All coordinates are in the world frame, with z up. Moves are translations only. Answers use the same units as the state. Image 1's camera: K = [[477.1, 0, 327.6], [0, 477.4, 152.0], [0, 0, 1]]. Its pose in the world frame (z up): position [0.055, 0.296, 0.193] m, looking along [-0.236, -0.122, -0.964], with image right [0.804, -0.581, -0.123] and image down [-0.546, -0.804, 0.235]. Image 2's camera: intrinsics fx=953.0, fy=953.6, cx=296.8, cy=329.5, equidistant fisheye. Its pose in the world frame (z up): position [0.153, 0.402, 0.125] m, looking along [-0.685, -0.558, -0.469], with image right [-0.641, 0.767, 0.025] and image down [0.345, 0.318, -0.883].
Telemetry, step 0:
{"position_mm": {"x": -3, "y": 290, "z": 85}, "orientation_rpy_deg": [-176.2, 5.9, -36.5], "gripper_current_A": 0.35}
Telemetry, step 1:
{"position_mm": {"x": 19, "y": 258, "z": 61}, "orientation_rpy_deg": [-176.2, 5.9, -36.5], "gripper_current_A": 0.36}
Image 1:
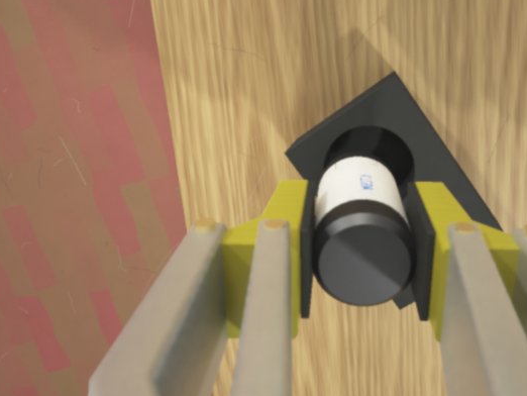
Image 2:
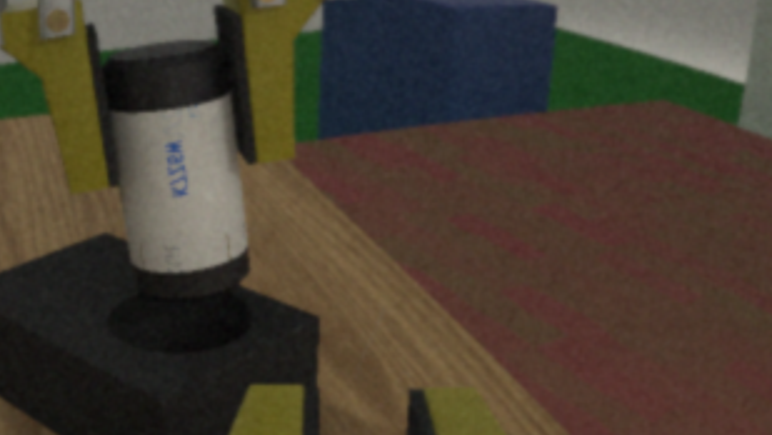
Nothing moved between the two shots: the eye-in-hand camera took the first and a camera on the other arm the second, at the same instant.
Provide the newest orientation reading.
[-176.2, 5.9, -36.5]

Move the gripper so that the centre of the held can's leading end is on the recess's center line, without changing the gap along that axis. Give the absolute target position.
{"x": 24, "y": 259, "z": 61}

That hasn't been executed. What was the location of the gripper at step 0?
{"x": -3, "y": 290, "z": 85}
